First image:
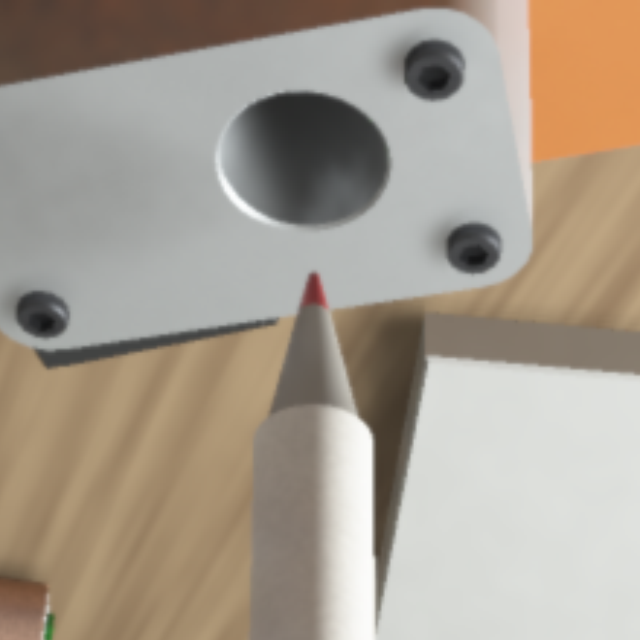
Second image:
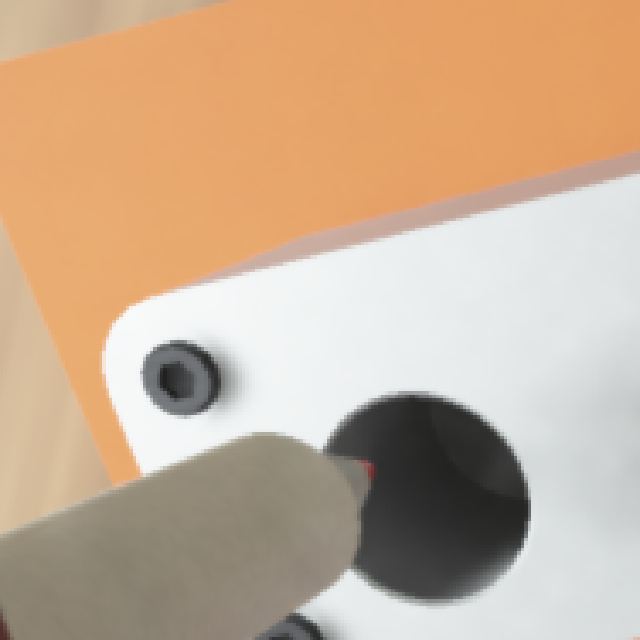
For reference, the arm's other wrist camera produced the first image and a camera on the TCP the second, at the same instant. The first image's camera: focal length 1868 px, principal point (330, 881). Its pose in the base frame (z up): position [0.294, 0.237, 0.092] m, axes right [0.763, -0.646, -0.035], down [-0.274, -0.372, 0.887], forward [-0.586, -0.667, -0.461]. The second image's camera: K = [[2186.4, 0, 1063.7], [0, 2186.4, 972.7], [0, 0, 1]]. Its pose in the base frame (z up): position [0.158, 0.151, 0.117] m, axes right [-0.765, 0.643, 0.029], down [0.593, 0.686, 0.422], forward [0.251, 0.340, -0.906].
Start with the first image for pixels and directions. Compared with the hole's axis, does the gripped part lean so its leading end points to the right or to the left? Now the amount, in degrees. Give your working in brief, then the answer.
Leading end at (313, 276)
30 mm back along its center line: (311, 561)
If it were straight, that would be at (299, 549)
The difference has a component of 13.4 px to the right
At about 12.29 px/mm, that's 13.4 / 12.29 = 1.1 mm
Its tail end leans asin(1.1 / 30) = 2° that way, so its leading end points to the left
Answer: Left, 2°
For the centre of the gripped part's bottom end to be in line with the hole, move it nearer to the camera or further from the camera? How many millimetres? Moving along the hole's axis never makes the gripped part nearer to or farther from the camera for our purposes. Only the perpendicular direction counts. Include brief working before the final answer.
The first image: leading end at (313, 276), hole at (303, 163)
The second image: leading end at (367, 469), hole at (425, 501)
Let g be the gap along the axis, d the offset away from the first image's camera, and s the offset to the right in the first image
s ≈ 1.5 mm
In the first image it looks 9.2 mm out along the axis: 0.66 g + 0.75 d = 9.2
In the second image it looks 1.3 mm out along the axis: 0.33 g - 0.66 d + 0.68 s = 1.3
Solving: g = 9.2 mm, d = 4.2 mm
Answer: Nearer, 4.2 mm
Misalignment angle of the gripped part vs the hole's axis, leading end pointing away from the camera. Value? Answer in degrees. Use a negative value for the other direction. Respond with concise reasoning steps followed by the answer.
If it were straight, the gripped part would be seen about 45° from end-on
It's seen about 48° from end-on
Its tail end leans 48 - 45 = 3° further from the camera, so its leading end points nearer to the camera
Answer: -3
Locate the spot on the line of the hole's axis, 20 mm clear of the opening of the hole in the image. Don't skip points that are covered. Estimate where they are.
(293, 333)
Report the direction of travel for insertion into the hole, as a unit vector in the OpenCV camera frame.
[0.03, -0.89, 0.46]
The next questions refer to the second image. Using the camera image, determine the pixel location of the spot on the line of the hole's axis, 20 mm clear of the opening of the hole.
(351, 572)
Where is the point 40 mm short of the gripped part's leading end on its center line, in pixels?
(128, 595)
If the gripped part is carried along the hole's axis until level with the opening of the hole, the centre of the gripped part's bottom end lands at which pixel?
(400, 442)
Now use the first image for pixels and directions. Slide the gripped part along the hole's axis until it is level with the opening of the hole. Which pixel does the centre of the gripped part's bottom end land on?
(317, 201)
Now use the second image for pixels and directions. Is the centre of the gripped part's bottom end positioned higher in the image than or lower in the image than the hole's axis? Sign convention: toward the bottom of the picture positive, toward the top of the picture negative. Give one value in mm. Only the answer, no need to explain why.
-4.2
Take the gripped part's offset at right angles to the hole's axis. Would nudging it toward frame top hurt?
Yes
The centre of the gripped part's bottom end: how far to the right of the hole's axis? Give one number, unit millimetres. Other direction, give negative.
-1.2
